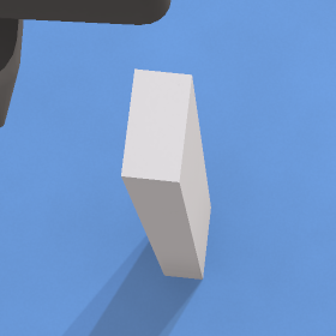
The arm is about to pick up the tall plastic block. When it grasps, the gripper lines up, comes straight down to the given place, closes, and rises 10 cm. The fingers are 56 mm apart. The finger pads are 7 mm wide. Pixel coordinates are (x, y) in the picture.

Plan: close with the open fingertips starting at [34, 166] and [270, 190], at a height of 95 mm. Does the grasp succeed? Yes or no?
Yes
